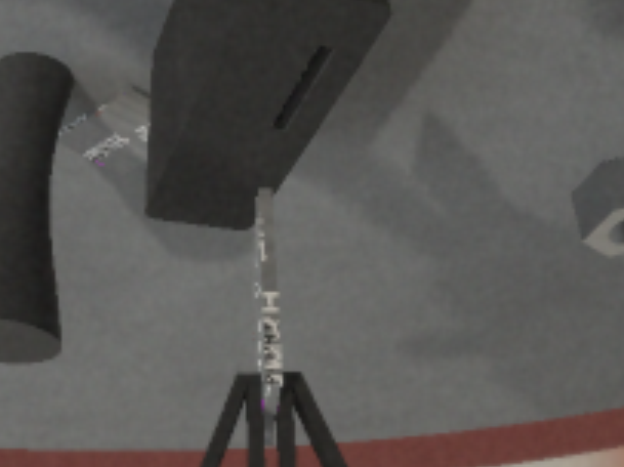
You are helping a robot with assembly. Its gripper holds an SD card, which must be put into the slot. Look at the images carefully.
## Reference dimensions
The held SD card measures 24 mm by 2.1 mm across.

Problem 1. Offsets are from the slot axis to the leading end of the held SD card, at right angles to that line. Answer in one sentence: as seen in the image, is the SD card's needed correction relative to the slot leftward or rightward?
Its needed correction is rightward.

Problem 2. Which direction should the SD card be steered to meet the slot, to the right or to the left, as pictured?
It should be steered to the right.

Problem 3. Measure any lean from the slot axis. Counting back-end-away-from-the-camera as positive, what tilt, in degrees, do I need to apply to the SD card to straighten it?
5 degrees

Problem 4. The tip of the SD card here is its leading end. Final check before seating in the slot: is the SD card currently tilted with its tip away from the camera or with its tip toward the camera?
It is tilted with its tip 5° away from the camera.

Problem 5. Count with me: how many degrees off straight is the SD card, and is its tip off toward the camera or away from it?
5 degrees, away from the camera.

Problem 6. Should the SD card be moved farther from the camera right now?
No

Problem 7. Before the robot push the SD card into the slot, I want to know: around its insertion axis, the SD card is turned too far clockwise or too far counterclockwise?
Too far counterclockwise

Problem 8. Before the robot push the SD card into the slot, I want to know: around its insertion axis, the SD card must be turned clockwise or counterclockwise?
Clockwise
